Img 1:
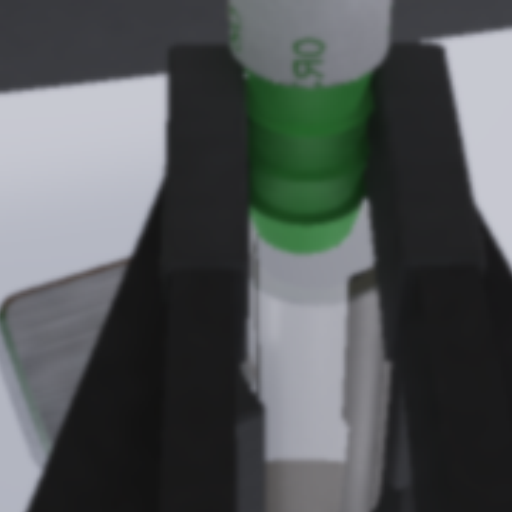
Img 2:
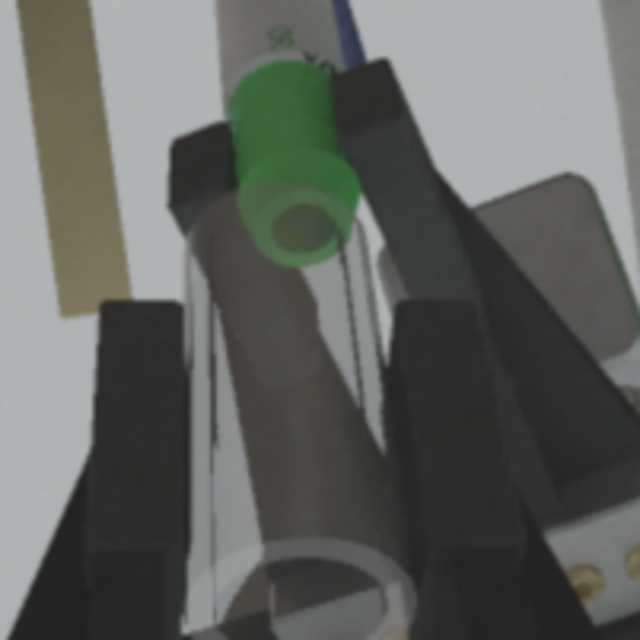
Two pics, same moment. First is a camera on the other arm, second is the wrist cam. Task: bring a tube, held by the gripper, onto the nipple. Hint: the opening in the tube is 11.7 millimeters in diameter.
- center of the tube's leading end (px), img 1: (316, 244)
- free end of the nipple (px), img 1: (303, 220)
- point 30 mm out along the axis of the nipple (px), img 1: (294, 435)
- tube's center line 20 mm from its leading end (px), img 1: (313, 384)
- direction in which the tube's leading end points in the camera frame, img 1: [-0.04, -0.87, -0.49]
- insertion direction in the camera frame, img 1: [-0.02, -0.88, -0.48]
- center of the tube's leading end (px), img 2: (276, 252)
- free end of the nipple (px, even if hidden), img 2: (303, 229)
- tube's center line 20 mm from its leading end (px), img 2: (288, 424)
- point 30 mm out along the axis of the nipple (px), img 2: (335, 484)
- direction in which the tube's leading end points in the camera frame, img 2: [0.01, -0.59, 0.81]
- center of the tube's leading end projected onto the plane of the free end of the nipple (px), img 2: (271, 206)
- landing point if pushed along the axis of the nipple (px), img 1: (318, 193)
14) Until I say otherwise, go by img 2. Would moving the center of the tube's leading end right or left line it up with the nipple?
right
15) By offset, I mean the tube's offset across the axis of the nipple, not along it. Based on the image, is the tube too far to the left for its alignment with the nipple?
Yes
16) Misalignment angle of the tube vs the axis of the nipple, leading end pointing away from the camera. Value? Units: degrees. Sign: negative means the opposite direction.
0
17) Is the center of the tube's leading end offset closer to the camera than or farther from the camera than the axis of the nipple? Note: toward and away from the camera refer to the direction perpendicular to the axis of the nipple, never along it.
closer
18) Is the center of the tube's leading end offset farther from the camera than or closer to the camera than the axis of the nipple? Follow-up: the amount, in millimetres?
3 mm closer
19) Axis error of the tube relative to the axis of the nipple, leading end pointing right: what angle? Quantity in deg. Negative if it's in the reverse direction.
1
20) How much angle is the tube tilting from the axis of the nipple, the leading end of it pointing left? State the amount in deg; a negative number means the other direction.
-1
